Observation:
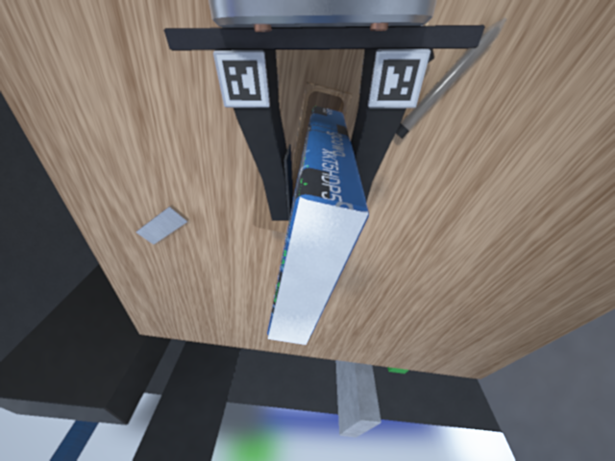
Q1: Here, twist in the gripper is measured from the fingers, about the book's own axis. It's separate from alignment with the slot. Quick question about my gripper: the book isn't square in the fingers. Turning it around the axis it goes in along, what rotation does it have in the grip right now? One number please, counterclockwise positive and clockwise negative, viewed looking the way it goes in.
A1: -13°

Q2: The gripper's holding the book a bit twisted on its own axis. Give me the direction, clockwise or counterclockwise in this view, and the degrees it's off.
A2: Clockwise, 13°
